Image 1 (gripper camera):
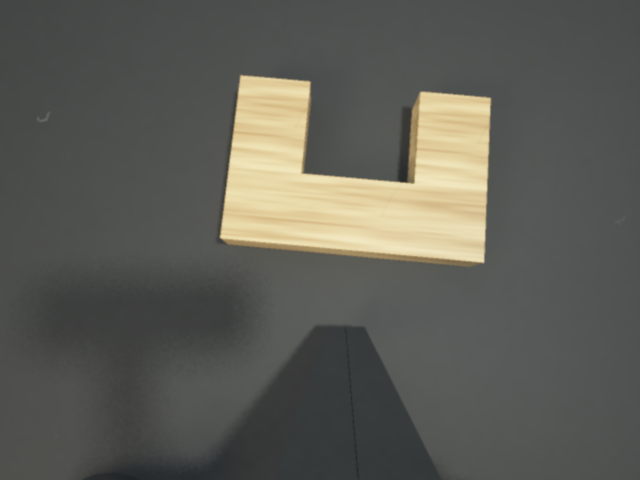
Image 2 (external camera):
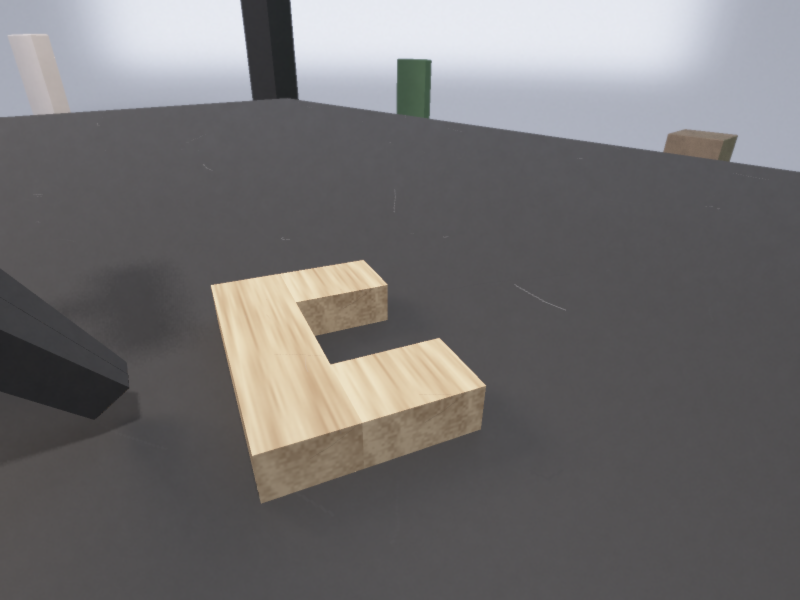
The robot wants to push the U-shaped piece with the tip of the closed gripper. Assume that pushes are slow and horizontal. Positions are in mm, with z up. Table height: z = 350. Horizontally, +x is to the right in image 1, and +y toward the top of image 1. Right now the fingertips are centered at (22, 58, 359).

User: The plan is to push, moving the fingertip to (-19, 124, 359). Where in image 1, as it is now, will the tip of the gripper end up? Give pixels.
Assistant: (232, 157)

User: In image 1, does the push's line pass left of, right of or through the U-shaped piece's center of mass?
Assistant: Left of it

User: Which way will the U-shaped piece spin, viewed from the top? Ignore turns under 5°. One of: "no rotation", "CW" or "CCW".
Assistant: CW
